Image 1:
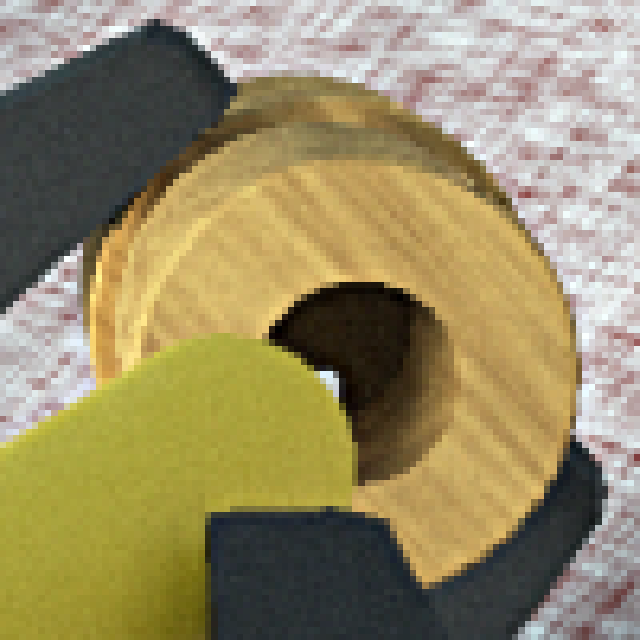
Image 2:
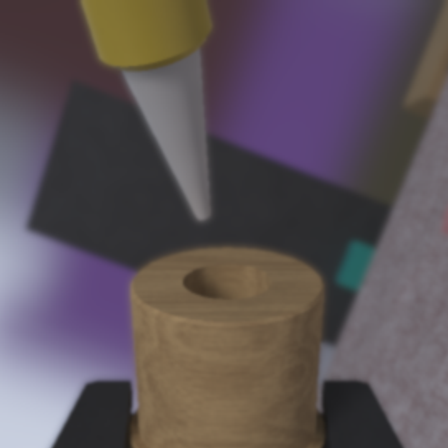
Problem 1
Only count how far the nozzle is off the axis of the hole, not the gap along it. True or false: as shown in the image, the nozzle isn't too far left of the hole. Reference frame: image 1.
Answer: False
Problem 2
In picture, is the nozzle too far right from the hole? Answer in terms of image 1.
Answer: No
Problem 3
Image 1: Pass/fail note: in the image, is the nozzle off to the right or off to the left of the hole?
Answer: Off to the left
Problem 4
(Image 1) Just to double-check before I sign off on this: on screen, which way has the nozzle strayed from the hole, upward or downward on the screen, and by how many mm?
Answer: Upward, 1 mm
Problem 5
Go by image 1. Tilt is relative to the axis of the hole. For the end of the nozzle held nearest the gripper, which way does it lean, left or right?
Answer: left
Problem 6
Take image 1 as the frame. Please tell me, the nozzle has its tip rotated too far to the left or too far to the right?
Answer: Too far to the right.
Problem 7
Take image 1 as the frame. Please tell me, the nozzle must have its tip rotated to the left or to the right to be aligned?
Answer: To the left.
